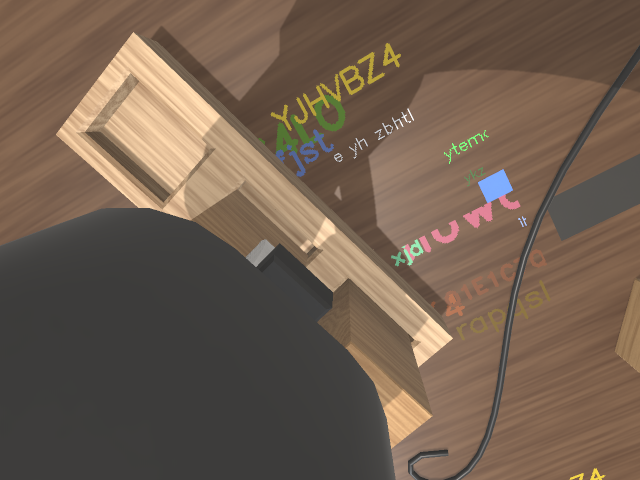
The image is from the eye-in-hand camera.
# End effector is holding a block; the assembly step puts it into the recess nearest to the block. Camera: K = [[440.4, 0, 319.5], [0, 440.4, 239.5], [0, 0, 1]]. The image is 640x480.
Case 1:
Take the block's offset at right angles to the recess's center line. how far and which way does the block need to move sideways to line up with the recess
1.3 mm right
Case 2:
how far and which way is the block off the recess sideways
1.3 mm left
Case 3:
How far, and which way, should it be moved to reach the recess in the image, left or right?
1.3 mm right
